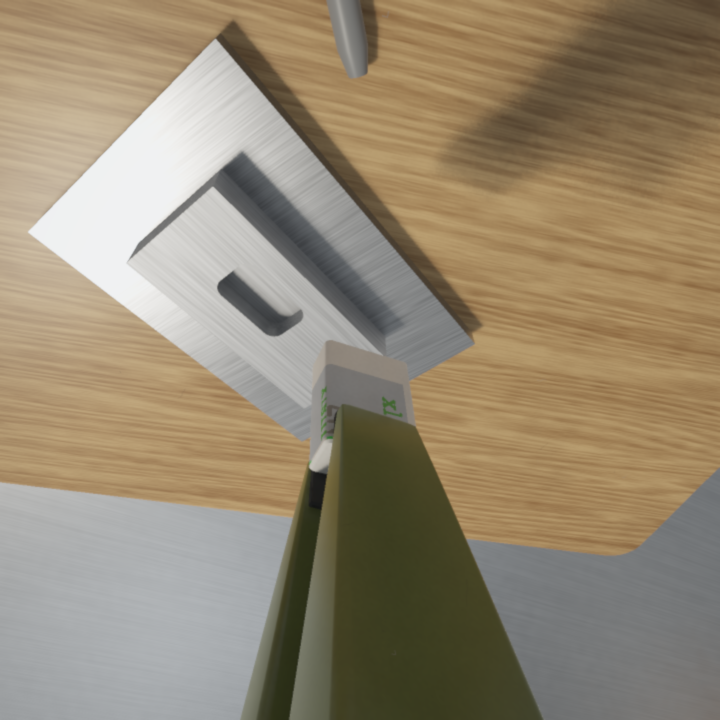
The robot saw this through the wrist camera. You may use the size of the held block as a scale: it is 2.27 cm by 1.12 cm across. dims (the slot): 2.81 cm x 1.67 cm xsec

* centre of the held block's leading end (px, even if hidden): [359, 365]
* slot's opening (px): [261, 302]
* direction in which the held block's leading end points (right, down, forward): [-0.04, -0.67, 0.74]
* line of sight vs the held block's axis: 42°
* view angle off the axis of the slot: 36°
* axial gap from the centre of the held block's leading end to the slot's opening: 43.3 mm
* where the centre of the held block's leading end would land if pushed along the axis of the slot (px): [358, 275]
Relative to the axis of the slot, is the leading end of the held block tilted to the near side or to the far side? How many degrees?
1° to the near side
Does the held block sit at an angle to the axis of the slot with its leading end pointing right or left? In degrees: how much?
2° left
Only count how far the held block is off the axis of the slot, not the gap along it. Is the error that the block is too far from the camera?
No
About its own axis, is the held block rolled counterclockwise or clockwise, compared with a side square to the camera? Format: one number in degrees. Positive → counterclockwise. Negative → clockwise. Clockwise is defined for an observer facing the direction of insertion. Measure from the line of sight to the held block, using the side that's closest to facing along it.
-26
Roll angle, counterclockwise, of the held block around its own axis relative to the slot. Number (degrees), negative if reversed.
28
